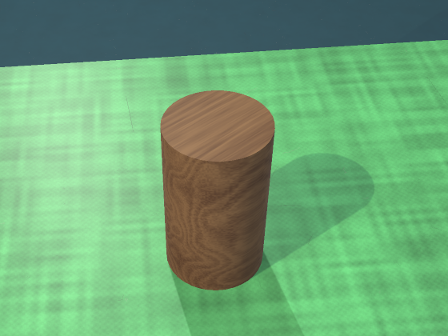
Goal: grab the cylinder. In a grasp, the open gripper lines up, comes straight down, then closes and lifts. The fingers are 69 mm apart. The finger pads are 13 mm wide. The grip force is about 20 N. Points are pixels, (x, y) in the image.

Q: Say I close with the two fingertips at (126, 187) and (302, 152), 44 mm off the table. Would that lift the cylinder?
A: Yes
